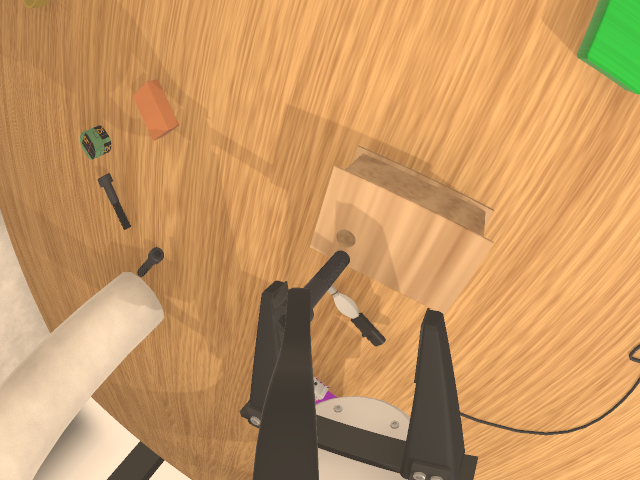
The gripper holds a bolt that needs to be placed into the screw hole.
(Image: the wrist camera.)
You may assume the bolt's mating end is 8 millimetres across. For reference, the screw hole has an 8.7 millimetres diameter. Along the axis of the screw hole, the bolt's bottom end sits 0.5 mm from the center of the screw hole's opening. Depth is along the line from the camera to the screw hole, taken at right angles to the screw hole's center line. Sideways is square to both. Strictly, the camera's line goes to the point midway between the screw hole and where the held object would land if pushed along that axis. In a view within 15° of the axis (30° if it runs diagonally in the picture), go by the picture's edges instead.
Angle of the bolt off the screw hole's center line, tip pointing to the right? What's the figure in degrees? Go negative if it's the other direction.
+3

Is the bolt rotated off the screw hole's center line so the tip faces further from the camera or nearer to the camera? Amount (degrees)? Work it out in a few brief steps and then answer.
Tip at [342, 258]
30 mm back along its center line: [312, 293]
If it were straight, that would be at [312, 299]
The difference has a component of 4.8 px nearer to the camera
At about 1.77 px/mm, that's 4.8 / 1.77 = 2.7 mm
Its rear end leans asin(2.7 / 30) = 5° that way, so its tip points further from the camera
So: Further, 5°

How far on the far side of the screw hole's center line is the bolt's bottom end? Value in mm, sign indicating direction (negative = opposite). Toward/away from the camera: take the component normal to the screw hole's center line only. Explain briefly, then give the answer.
Tip at [342, 258], screw hole at [345, 238]
Gap along the axis ≈ 0.5 mm
Pushed straight in, it lands at [342, 257]
Its miss has a component of 17.2 px further from the camera
Scale that way ≈ 1.8 px/mm
Offset = 17.2 / 1.8 = 9.6 mm
So: +9.6

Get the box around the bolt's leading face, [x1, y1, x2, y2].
[334, 250, 350, 265]

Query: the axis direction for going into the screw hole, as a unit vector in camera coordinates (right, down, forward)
[0.42, -0.49, 0.76]

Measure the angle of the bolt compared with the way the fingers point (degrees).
27°

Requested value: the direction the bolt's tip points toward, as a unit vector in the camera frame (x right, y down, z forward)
[0.42, -0.40, 0.81]

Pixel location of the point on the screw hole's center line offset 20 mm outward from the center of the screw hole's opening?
[326, 264]
